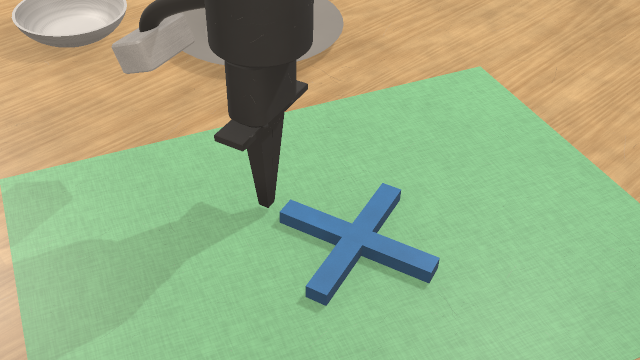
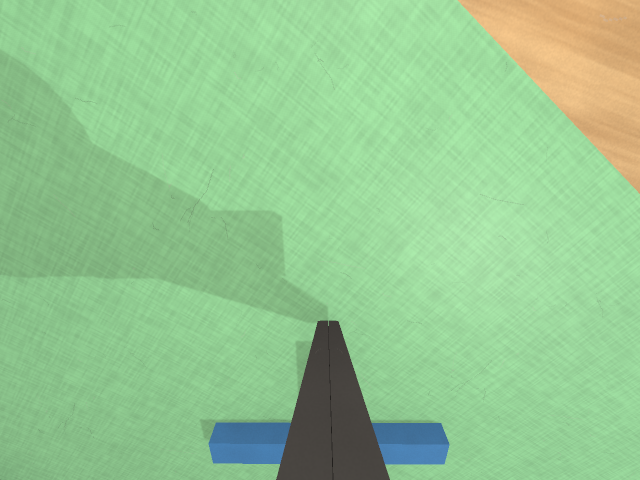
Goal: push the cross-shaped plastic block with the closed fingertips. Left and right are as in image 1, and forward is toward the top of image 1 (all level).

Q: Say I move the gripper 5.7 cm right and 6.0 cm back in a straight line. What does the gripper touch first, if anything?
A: The cross-shaped plastic block
